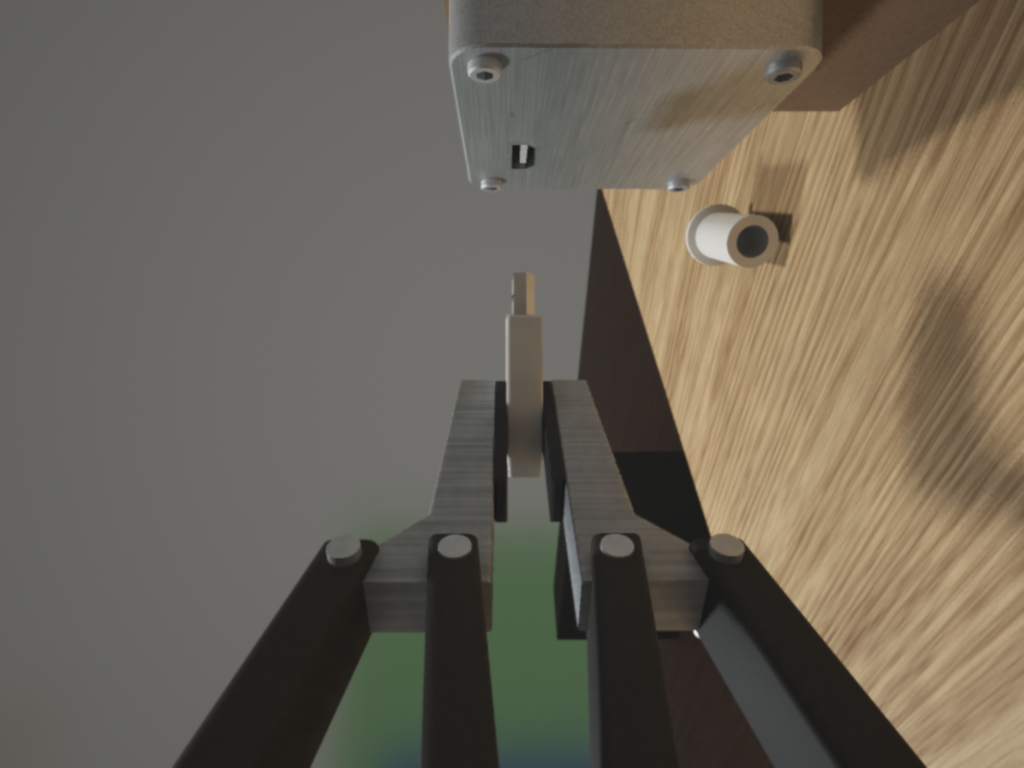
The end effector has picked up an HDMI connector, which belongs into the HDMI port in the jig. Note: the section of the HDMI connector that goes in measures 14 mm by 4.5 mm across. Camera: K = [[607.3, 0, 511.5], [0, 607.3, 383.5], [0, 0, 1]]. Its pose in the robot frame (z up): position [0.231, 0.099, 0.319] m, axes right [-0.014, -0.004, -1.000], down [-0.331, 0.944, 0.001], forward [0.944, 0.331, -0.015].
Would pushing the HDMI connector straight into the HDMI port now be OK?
Yes. It's lined up and straight, so push it straight in.

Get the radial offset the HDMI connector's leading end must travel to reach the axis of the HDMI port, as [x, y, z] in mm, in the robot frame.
[0.1, 0.0, -0.1]

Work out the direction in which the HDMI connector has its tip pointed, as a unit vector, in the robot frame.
[0.33, -0.95, 0.00]
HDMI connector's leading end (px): (523, 277)
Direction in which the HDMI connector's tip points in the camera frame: [0.00, -1.00, -0.01]
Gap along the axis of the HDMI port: 26 mm
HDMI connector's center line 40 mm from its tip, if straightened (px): (523, 460)
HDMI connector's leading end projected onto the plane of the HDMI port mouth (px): (523, 157)
